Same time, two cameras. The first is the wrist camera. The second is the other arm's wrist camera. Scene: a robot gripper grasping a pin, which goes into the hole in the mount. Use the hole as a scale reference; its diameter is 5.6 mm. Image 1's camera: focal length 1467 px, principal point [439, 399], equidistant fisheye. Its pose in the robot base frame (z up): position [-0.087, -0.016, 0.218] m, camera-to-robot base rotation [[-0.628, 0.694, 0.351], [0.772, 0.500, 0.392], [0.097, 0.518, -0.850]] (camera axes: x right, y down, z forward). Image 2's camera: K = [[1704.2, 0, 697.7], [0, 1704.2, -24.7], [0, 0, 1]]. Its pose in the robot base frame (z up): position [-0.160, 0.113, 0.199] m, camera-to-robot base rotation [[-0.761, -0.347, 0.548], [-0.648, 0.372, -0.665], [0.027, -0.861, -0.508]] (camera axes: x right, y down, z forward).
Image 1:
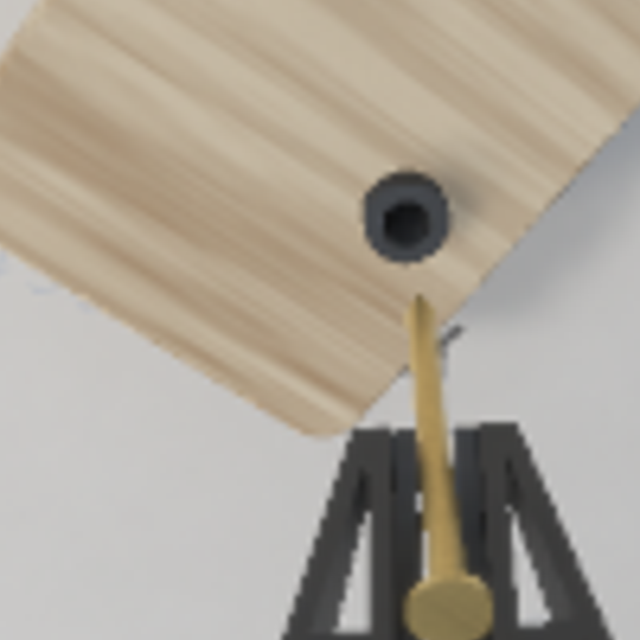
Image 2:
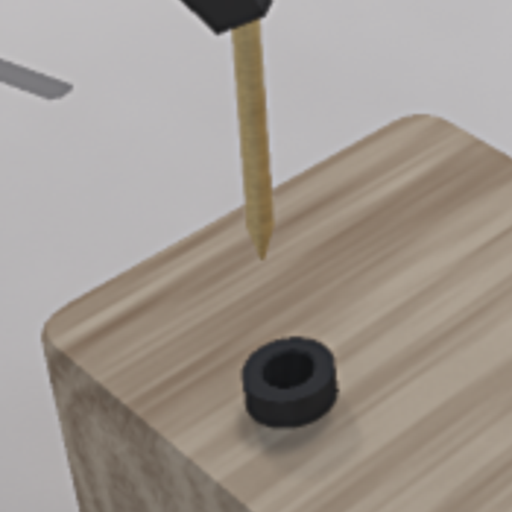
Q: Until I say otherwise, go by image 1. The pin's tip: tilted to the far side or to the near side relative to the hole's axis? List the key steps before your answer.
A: Tip at [419, 295]
50 mm back along its center line: [447, 584]
If it were straight, that would be at [475, 601]
The difference has a component of 21.2 px to the near side
At about 10.33 px/mm, that's 21.2 / 10.33 = 2.1 mm
Its rear end leans asin(2.1 / 50) = 2° that way, so its tip points to the far side
Answer: far side

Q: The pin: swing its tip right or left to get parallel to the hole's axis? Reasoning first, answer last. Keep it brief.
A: Tip at [419, 295]
50 mm back along its center line: [447, 584]
If it were straight, that would be at [475, 601]
The difference has a component of 24.8 px left
At about 13.4 px/mm, that's 24.8 / 13.4 = 1.9 mm
Its rear end leans asin(1.9 / 50) = 2° that way, so its tip points right
Answer: left

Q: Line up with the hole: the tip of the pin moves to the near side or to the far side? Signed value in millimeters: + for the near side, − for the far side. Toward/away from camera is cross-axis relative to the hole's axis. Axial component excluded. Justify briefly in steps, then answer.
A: Image 1: tip at [419, 295], hole at [407, 224]
Image 2: tip at [262, 258], hole at [288, 368]
Let g be the gap along the axis, d the offset away from image 1's camera, and s the offset to the right in image 1
s ≈ -0.2 mm
In image 1 it looks 7.5 mm out along the axis: 0.42 g + 0.91 d = 7.5
In image 2 it looks 11.4 mm out along the axis: 0.74 g + 0.1 d - 0.67 s = 11.4
Solving: g = 15.0 mm, d = 1.3 mm
Answer: +1.3

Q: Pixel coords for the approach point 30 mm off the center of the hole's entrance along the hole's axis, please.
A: [432, 355]

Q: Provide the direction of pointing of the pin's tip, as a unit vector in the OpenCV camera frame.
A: [-0.05, -0.49, 0.87]

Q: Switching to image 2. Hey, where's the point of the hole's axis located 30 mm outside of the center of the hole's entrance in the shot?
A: [259, 143]

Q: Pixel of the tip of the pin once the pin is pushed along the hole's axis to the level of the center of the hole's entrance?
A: [277, 368]

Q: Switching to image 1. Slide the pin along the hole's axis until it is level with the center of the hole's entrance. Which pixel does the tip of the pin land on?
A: [407, 234]

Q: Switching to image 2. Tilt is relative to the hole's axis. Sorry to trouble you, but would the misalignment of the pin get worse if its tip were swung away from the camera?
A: No

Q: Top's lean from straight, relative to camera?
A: 2° away from the camera.

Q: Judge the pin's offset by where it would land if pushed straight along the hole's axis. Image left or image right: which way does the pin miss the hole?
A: Image left

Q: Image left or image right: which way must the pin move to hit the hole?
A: Image right
